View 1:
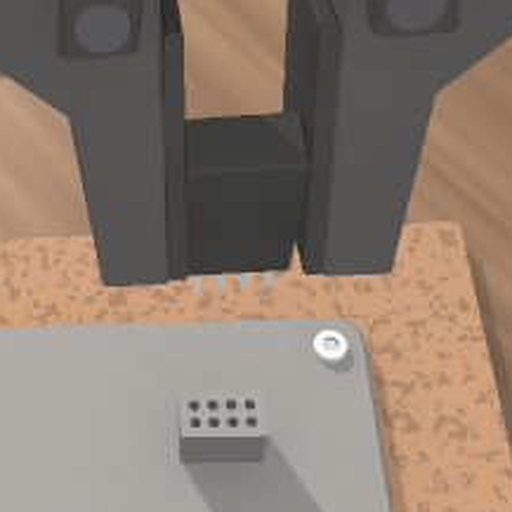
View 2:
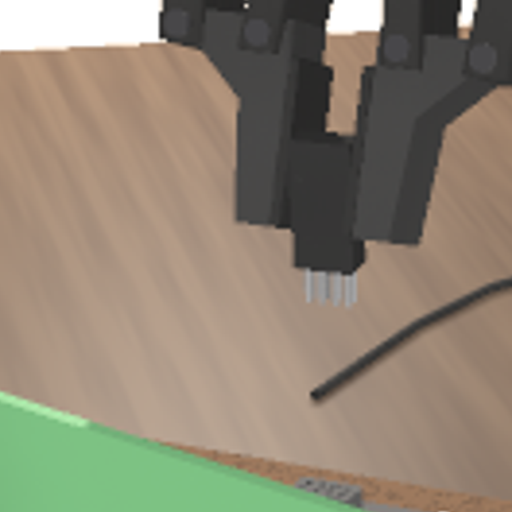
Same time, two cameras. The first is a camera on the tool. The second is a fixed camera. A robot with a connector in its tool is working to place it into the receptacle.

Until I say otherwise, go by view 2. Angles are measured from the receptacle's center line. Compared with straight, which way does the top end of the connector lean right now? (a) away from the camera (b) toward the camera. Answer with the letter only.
b
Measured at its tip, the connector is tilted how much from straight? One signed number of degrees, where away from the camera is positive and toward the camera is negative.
+4°
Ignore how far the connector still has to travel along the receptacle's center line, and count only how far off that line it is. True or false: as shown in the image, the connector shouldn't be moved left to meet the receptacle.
False
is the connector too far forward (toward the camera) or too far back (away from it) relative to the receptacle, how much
too far back, 3.2 mm
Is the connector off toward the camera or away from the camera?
away from the camera
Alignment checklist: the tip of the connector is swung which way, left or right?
right
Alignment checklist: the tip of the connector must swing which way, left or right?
left
